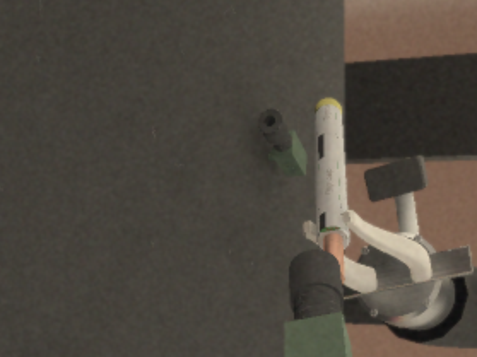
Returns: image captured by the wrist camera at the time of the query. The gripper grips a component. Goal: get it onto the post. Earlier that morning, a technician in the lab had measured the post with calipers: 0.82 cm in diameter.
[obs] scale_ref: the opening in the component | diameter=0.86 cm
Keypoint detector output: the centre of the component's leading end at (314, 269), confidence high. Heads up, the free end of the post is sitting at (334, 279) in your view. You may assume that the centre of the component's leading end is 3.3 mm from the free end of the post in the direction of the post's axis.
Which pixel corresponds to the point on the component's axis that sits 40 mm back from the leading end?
(319, 352)

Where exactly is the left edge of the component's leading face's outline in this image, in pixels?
(289, 270)

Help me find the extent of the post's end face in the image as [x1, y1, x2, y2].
[323, 271, 344, 287]

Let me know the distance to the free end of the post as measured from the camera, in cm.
21.9 cm

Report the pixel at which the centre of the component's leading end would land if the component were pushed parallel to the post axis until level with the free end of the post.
(314, 262)

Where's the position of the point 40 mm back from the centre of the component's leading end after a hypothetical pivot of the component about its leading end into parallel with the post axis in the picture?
(315, 353)

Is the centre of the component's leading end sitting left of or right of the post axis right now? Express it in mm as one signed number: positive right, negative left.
-7.4

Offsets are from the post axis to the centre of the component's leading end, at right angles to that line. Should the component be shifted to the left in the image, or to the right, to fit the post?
It should be shifted to the right.

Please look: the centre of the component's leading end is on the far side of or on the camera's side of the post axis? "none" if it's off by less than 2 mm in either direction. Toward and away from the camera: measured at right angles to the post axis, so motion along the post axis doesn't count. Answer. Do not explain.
camera's side
